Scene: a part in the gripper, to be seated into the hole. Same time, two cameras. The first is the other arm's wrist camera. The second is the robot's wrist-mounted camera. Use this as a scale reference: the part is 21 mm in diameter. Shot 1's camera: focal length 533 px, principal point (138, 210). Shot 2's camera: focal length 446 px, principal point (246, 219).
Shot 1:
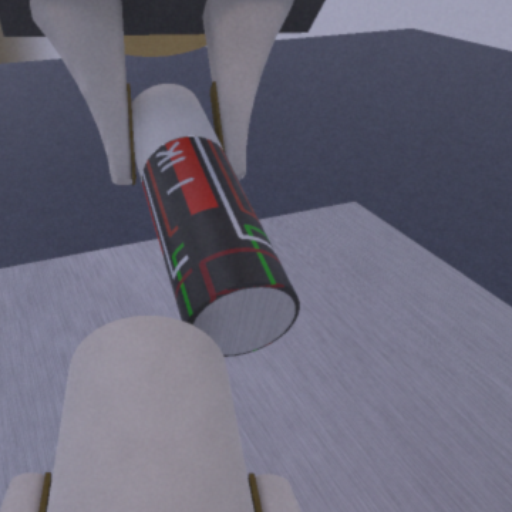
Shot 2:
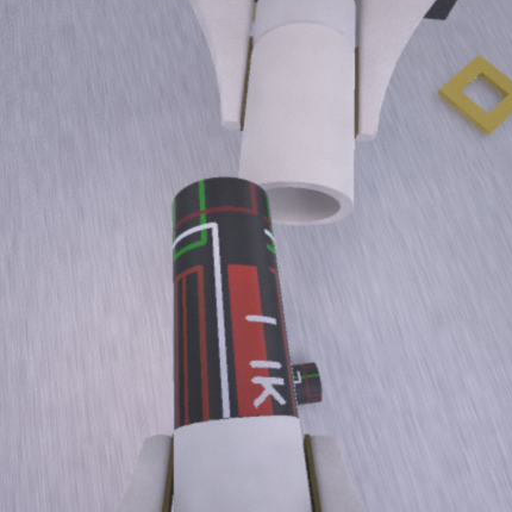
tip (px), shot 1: (243, 323)
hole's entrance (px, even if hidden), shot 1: (147, 376)
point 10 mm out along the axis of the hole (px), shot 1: (147, 337)
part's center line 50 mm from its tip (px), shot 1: (179, 160)
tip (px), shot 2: (220, 204)
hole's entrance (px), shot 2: (293, 206)
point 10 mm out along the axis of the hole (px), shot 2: (291, 246)
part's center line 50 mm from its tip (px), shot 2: (239, 463)
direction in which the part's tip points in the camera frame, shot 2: [-0.09, -0.85, 0.51]
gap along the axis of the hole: 4.6 mm
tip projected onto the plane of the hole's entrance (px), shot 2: (223, 185)
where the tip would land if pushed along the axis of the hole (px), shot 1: (248, 341)

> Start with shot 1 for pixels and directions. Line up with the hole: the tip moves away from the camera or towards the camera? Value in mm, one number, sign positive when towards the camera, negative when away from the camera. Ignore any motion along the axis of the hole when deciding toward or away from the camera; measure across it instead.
-5.7

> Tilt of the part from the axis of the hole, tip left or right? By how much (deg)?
right, 8°

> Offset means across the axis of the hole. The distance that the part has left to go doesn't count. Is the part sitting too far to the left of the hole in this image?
No

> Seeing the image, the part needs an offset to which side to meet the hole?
The left

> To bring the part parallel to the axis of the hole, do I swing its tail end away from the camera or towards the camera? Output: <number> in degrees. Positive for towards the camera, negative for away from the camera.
-13

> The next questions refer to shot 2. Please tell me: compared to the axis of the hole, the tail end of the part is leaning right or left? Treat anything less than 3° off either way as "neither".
right

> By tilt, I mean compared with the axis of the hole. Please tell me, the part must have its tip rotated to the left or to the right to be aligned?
To the right.
